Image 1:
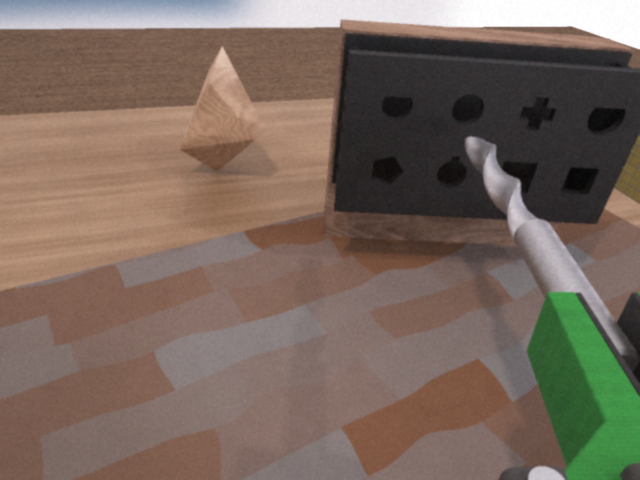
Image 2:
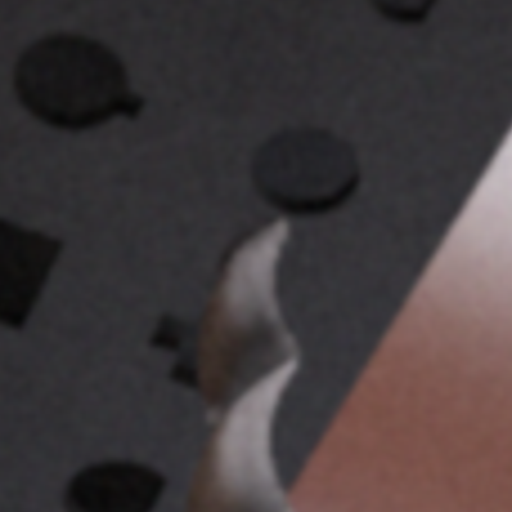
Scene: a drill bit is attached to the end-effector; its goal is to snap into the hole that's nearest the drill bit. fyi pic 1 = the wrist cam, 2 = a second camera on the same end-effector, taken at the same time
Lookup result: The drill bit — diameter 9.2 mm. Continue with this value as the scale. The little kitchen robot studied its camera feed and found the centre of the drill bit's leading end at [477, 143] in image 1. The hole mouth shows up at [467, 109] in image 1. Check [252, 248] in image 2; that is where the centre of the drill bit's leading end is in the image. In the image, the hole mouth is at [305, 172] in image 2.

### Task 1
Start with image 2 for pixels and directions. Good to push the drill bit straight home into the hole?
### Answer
No. Move the drill bit 5 mm to the right and 2 mm away from the viewer. Then slide it straight in.
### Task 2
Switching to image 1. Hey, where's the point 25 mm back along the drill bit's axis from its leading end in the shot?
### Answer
[499, 179]
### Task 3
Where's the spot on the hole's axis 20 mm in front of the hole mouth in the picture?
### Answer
[484, 132]
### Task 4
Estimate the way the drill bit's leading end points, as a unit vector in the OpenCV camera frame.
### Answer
[0.00, -0.58, 0.81]
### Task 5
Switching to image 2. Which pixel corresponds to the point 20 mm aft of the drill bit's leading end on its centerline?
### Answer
[247, 377]
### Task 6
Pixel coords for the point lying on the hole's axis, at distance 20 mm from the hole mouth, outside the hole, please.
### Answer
[303, 288]
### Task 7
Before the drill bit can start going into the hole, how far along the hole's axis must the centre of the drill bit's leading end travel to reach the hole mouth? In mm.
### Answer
17 mm
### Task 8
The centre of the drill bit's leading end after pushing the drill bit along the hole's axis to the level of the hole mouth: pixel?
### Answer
[257, 154]
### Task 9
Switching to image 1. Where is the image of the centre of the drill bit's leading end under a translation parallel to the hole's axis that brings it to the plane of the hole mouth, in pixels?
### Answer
[464, 124]
